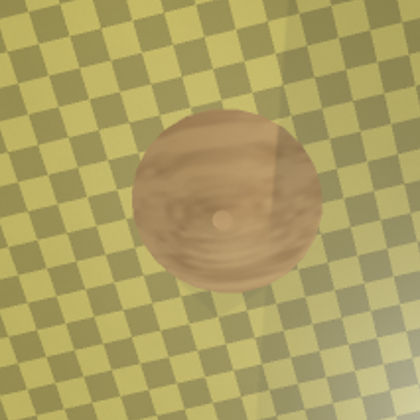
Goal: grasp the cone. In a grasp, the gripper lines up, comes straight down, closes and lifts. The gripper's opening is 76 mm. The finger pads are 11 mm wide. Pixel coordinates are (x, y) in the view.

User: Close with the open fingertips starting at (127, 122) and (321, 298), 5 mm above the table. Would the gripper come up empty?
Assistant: Yes.
